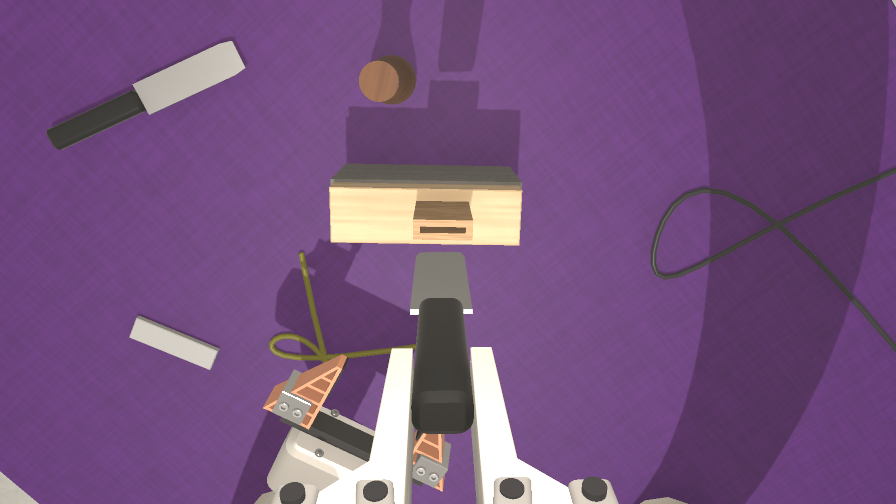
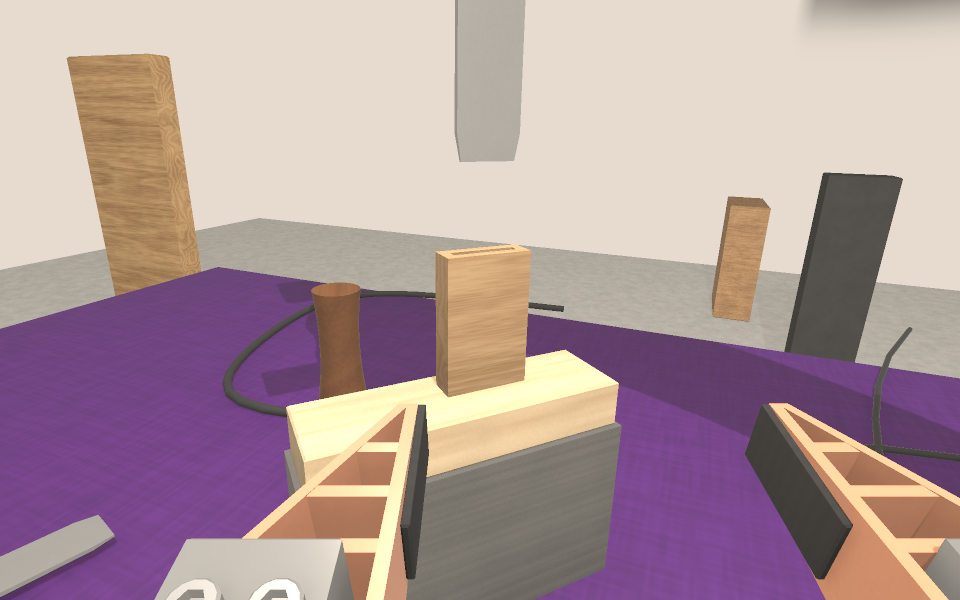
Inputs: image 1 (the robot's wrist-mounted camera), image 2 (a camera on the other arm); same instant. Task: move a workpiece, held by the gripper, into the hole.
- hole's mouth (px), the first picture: (442,230)
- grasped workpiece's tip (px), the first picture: (440,253)
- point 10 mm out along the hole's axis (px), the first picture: (443,235)
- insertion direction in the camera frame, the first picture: [-0.01, -0.27, 0.96]
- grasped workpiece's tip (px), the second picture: (487,161)
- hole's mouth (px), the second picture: (483,251)
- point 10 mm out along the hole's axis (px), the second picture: (484,219)
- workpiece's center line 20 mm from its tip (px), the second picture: (489,88)
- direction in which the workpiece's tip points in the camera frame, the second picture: [-0.02, 0.95, 0.31]
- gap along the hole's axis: 28.0 mm
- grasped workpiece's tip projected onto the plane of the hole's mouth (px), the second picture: (485,253)
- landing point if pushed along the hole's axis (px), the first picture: (439,237)
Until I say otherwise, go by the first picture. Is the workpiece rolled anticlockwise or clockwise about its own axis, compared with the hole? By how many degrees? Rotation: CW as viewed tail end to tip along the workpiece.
1 degree anticlockwise
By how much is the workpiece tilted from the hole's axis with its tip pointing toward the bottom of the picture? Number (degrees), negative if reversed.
0
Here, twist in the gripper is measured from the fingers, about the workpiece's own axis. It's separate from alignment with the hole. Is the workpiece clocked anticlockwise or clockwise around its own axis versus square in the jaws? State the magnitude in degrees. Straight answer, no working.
0 degrees
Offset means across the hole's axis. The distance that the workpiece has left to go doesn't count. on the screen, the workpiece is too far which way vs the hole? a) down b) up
a
